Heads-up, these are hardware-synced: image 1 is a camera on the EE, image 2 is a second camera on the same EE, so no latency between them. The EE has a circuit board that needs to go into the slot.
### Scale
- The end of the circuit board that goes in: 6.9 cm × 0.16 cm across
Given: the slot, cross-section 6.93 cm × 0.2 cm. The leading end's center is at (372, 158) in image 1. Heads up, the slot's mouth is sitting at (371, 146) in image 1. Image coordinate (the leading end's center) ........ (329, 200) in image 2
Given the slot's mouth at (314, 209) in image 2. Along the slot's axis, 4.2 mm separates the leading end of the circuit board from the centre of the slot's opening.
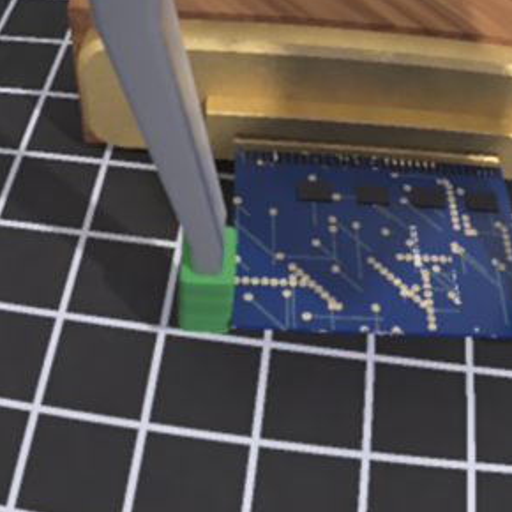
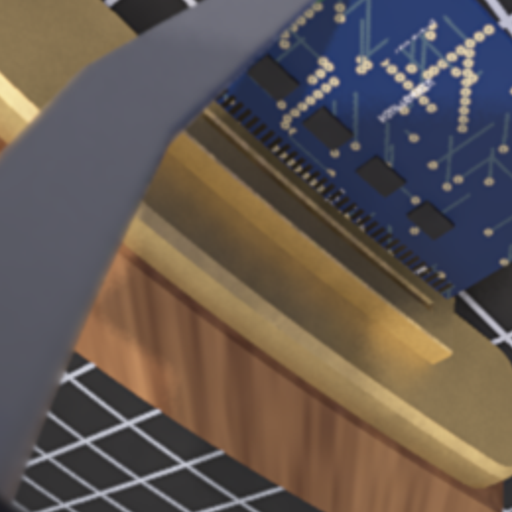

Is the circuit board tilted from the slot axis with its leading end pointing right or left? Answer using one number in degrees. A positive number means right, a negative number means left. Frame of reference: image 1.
-0.3
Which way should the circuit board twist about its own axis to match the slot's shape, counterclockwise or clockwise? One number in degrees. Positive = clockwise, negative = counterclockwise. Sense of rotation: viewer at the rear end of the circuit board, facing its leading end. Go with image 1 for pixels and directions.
0.0
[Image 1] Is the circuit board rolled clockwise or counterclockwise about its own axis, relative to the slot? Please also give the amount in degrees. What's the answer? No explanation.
0.0°
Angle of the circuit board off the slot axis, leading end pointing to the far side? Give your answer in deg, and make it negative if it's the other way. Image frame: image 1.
-0.3
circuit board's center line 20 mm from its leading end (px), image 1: (380, 222)
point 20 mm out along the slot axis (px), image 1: (378, 208)
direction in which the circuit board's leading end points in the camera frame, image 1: [0.05, -0.83, 0.56]
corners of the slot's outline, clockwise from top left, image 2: (189, 95), (428, 300), (428, 307), (186, 100)
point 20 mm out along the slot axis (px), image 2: (387, 159)
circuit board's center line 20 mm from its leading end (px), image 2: (403, 147)
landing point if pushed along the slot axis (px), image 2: (315, 210)
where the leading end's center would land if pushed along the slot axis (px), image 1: (370, 146)
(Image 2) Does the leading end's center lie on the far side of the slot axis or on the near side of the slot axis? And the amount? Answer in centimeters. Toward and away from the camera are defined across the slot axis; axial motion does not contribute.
0.01 cm to the far side
